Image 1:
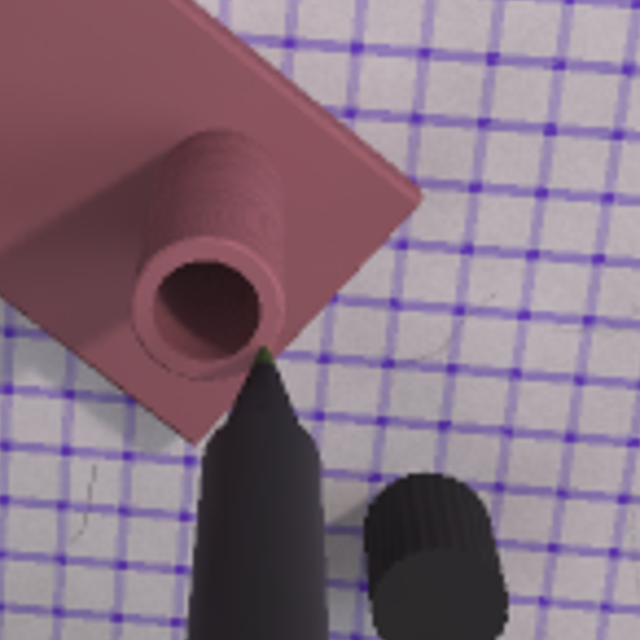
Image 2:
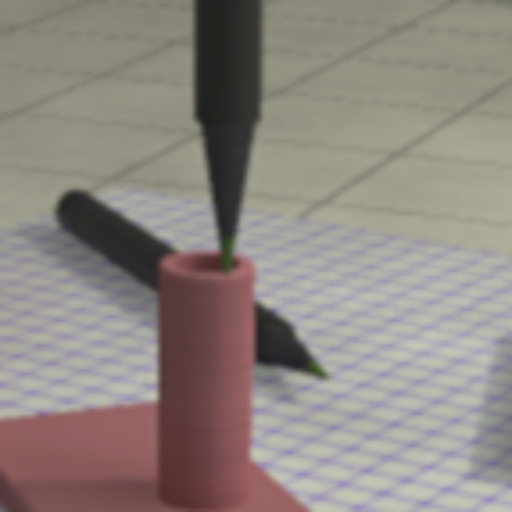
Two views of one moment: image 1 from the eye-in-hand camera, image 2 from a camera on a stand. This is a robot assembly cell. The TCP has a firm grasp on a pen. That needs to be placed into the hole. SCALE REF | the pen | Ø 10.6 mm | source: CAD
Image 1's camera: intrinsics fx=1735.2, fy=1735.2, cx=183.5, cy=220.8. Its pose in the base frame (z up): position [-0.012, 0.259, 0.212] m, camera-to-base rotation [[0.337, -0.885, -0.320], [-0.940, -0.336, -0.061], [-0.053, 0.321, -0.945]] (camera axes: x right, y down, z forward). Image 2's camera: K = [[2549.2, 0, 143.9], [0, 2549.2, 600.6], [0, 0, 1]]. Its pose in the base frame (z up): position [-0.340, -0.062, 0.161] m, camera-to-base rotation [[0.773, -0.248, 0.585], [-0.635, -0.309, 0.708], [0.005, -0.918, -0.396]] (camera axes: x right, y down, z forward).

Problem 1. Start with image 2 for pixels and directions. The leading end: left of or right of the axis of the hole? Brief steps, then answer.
Leading end at [226, 273], hole at [207, 263]
Gap along the axis ≈ 0.2 mm
Pushed straight in, it lands at [226, 274]
Its miss has a component of 19.9 px right
Scale that way ≈ 6.19 px/mm
Offset = 19.9 / 6.19 = 3.2 mm
Answer: Right
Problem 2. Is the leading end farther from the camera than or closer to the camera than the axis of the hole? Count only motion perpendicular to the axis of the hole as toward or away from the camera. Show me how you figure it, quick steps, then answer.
Image 2: leading end at [226, 273], hole at [207, 263]
Image 1: leading end at [264, 350], hole at [206, 311]
Let g be the gap along the axis, d the offset away from image 2's camera, and s the offset to the right in image 2
s ≈ 3.2 mm
In image 2 it looks -1.6 mm out along the axis: 0.96 g + 0.27 d = -1.6
In image 1 it looks 3.3 mm out along the axis: 0.37 g - 0.76 d - 0.53 s = 3.3
Solving: g = 0.2 mm, d = -6.5 mm
Answer: Closer
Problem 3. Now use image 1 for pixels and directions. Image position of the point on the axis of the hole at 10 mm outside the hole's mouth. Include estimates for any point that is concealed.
[202, 349]
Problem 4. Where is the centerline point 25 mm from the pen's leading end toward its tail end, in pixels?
[261, 466]
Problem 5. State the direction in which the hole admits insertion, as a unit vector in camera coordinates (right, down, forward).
[0.05, -0.32, 0.95]
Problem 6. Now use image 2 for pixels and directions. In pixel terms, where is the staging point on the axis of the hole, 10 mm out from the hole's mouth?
[208, 203]
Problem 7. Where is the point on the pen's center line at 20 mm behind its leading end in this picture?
[227, 150]
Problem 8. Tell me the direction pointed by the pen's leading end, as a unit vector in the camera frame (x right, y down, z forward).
[0.01, 0.91, 0.41]
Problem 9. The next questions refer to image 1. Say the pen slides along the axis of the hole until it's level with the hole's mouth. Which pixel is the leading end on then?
[264, 350]
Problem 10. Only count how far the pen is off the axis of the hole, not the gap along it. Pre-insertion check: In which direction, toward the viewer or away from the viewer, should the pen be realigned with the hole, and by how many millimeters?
Toward the viewer, 3.8 mm
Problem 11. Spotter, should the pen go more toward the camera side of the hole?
Yes
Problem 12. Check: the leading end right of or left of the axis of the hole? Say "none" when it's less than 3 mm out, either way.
Right
